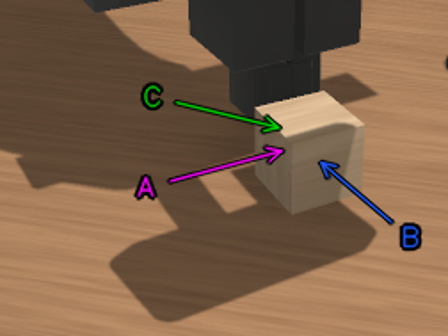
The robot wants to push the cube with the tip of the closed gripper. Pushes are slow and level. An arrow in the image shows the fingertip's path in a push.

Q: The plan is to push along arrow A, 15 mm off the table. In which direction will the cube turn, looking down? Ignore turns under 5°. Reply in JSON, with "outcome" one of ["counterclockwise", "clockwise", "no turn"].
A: {"outcome": "no turn"}
